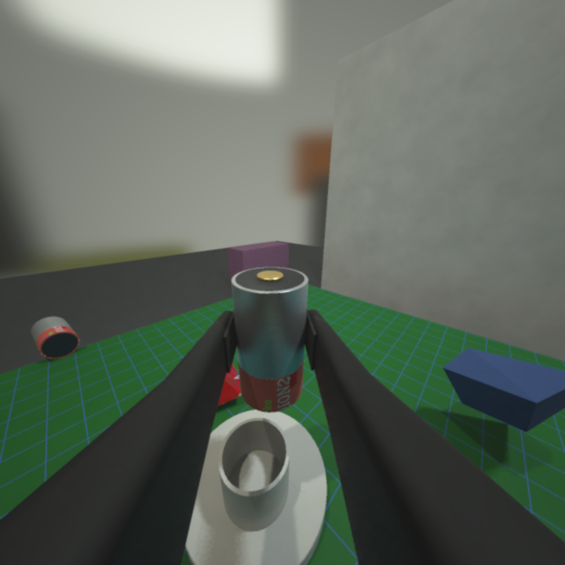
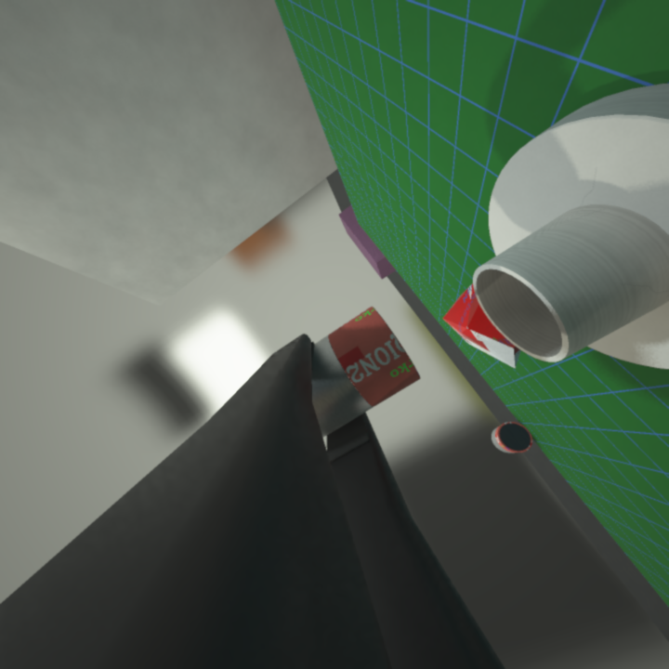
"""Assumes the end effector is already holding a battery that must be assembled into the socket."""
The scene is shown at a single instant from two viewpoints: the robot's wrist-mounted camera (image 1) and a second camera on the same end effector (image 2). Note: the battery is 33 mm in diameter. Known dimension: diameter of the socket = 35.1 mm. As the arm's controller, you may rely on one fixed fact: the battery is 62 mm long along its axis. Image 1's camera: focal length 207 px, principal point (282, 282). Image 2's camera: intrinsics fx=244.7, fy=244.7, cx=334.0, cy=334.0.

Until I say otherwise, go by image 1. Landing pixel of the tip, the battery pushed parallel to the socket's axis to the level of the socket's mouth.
(272, 433)
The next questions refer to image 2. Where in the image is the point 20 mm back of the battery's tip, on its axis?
(352, 368)
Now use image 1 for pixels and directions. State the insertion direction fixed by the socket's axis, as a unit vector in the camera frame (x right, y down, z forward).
[-0.01, 0.94, 0.33]
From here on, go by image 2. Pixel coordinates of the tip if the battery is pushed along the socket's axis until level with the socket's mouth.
(485, 285)
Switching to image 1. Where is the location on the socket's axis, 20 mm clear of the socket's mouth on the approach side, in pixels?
(253, 424)
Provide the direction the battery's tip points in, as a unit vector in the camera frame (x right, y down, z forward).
[-0.01, 0.94, 0.35]
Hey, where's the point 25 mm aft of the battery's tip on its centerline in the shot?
(271, 345)
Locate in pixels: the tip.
(271, 384)
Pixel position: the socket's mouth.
(254, 450)
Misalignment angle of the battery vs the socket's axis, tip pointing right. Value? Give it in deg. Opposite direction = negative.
0
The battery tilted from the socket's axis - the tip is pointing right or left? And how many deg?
0°
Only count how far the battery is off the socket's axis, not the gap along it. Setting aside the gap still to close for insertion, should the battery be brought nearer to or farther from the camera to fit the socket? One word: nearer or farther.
nearer
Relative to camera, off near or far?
Far
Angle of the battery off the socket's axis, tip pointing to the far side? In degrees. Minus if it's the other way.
1
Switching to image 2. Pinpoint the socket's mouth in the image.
(512, 313)
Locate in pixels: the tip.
(395, 341)
